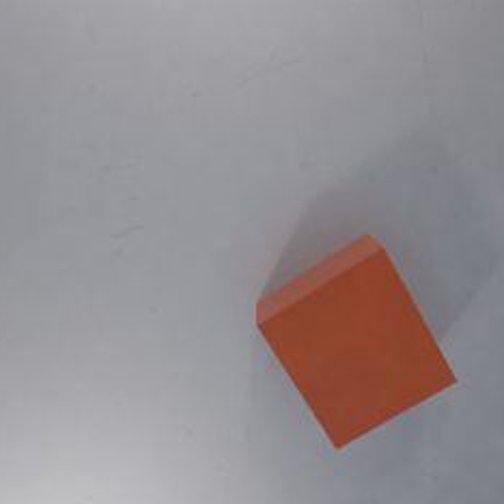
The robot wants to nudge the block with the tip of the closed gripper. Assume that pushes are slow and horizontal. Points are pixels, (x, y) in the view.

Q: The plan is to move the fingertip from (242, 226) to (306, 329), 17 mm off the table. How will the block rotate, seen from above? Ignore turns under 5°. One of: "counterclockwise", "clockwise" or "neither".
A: counterclockwise
